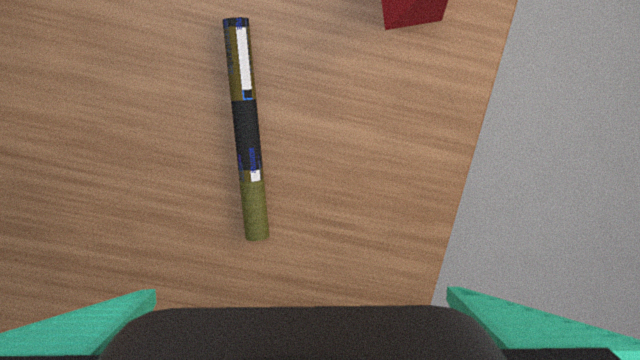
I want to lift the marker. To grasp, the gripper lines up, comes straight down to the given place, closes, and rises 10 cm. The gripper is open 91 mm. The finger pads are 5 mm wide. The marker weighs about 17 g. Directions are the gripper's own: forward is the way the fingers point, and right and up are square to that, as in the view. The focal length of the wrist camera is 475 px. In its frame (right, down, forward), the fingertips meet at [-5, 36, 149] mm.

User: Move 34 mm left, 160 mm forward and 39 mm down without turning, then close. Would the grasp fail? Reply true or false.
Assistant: true

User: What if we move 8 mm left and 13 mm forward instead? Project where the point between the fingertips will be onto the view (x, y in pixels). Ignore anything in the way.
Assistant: [278, 278]

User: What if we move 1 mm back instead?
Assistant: [301, 296]

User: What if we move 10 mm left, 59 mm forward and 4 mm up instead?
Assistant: [280, 225]

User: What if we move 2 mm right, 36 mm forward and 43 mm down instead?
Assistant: [307, 353]
